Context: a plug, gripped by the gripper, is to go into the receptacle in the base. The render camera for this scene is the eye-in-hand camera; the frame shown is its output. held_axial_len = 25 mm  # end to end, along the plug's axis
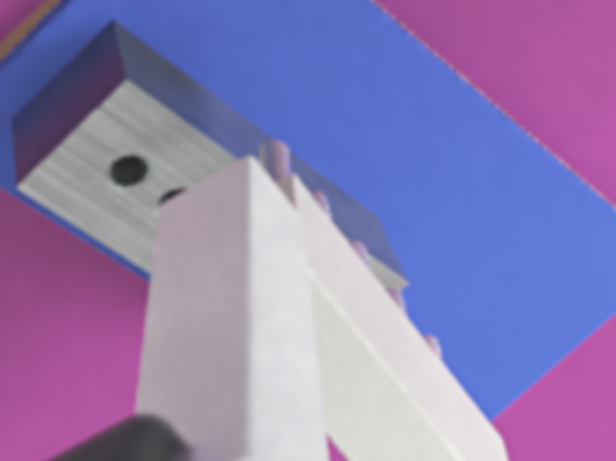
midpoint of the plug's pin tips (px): (351, 251)
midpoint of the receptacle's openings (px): (224, 238)
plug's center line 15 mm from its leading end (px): (367, 352)
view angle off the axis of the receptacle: 43 deg
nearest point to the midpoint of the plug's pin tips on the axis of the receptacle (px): (244, 307)
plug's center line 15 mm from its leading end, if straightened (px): (396, 355)
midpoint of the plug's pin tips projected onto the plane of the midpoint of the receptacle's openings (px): (323, 186)
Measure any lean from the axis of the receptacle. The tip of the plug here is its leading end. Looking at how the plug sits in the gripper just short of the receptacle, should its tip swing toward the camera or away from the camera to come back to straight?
Its tip should swing 6° toward the camera.
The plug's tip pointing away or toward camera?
away
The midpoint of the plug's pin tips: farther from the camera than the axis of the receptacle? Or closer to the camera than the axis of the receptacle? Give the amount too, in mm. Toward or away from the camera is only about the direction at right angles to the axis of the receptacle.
2.0 mm closer
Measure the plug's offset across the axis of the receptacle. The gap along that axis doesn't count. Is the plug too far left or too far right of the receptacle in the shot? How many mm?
Right, 13.4 mm
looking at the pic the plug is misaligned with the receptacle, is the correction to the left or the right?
to the left
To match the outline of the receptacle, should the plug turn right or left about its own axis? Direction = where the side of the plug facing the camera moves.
left
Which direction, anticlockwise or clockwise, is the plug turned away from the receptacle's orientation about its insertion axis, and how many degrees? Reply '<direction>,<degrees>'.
clockwise,11
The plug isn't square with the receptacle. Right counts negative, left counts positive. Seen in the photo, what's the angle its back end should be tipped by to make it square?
-10°
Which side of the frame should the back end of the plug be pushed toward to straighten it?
Right
